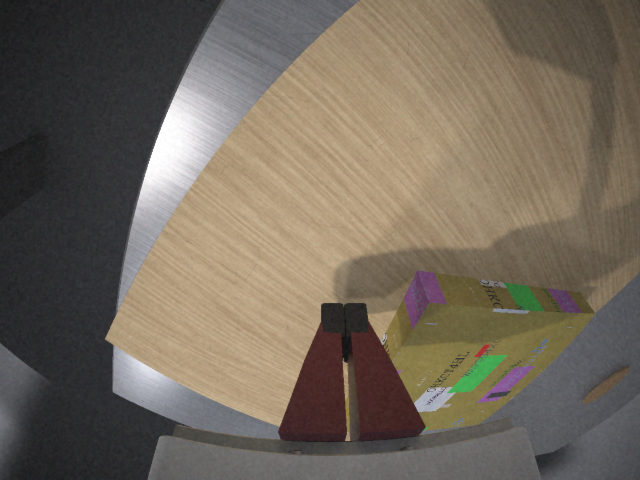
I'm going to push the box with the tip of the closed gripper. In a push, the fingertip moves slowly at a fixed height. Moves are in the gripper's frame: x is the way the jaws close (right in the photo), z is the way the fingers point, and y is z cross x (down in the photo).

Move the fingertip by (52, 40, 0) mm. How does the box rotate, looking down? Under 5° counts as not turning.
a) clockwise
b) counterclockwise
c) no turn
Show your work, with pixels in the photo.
The push goes from (342, 317) to (426, 359).
In the photo, it goes mostly right.
The center of mass is at (461, 376).
The push's line passes through the center of mass.
Pushing right, through the center of mass, slides it with almost no turn.
Answer: c

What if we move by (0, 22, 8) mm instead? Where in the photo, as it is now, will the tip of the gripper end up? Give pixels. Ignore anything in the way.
(339, 332)

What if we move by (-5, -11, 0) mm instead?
(332, 301)
